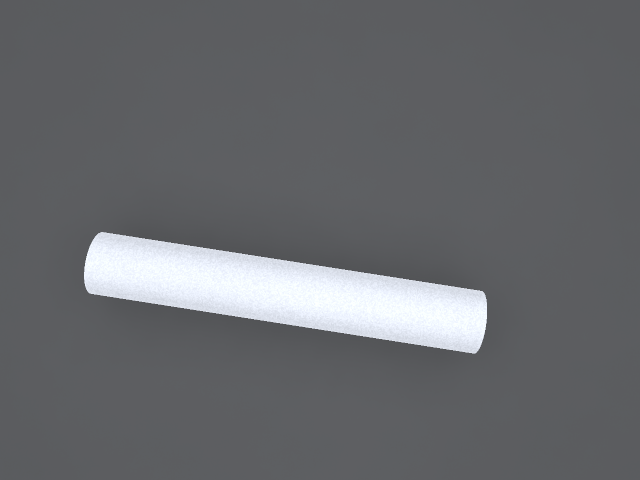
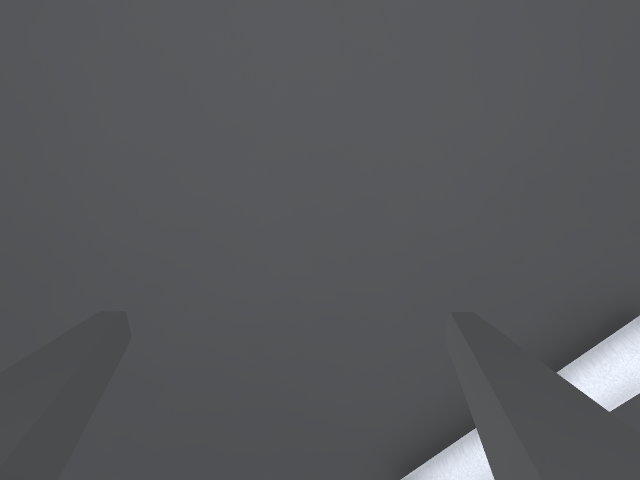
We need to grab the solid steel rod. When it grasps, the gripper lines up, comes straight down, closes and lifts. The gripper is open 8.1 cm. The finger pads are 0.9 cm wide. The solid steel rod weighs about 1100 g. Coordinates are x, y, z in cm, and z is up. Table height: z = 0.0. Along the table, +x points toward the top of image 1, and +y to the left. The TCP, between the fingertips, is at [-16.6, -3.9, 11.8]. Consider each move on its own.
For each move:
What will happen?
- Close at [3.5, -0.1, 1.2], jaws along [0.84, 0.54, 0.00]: It slips out as the fingers close.
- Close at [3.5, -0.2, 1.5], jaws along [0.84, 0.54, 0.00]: It slips out as the fingers close.
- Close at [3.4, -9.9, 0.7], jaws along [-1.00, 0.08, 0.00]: It's held firmly, and lifts cleanly.
